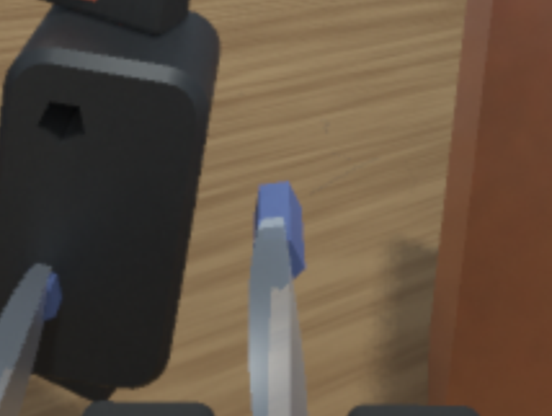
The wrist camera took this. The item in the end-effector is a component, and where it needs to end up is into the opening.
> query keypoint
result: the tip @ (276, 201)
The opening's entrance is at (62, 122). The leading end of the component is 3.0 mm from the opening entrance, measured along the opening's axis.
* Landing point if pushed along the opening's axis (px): (277, 186)

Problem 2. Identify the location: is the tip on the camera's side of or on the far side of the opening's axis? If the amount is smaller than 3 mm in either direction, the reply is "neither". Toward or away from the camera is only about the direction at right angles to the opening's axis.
neither

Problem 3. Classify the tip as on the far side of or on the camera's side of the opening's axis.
Far side
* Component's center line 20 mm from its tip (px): (277, 301)

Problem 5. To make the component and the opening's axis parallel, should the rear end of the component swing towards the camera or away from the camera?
Away

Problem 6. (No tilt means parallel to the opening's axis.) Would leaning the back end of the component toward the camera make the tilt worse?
Yes
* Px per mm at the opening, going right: 9.0

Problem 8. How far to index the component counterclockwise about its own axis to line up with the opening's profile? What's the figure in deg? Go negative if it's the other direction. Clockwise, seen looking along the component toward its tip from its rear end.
-17

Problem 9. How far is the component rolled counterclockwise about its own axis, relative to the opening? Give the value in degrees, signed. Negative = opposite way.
+17
